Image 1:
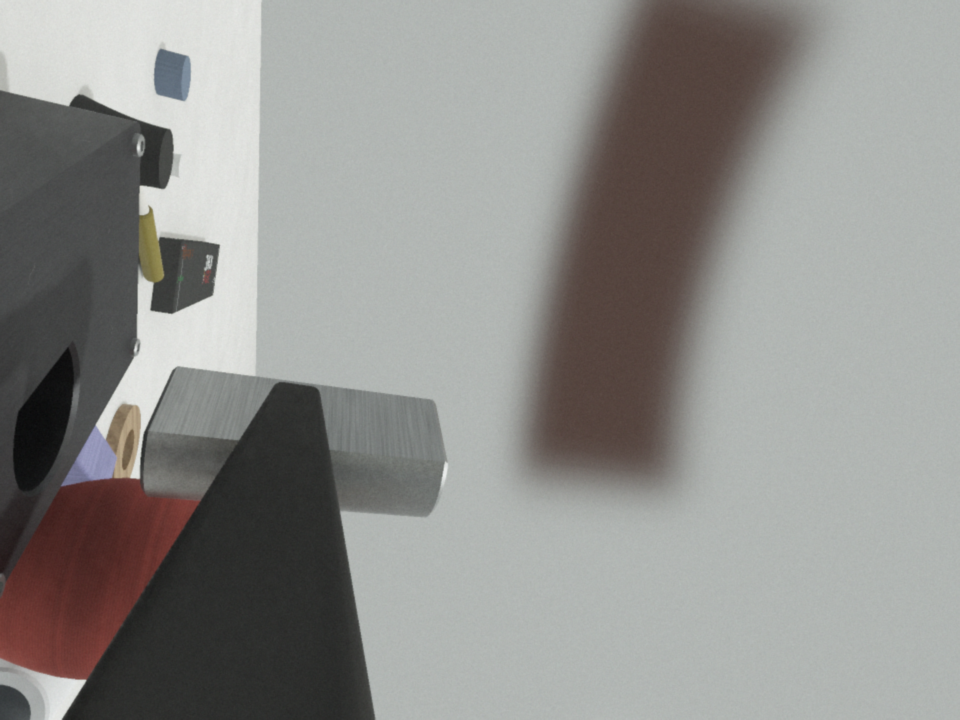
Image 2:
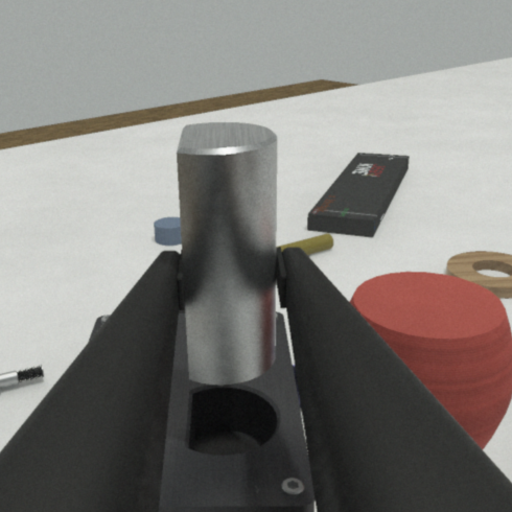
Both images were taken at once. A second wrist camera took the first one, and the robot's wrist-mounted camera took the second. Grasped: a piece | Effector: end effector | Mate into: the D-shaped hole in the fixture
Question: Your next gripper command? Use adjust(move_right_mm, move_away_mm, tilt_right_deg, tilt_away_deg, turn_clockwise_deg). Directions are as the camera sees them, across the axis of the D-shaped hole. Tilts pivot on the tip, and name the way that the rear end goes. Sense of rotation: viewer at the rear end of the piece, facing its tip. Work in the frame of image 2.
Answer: adjust(-0.3, 0.1, 0, 0, 0)
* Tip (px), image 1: (157, 427)
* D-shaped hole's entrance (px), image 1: (50, 414)
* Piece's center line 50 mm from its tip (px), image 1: (376, 450)
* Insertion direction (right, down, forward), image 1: [-0.95, -0.15, -0.29]
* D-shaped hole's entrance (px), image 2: (222, 416)
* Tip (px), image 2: (221, 356)
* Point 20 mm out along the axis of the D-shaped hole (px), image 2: (221, 360)
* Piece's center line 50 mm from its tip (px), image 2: (216, 192)
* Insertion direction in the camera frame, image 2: [0.04, 0.91, 0.42]
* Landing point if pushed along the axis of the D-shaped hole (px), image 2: (223, 416)
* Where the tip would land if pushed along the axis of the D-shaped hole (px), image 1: (50, 415)
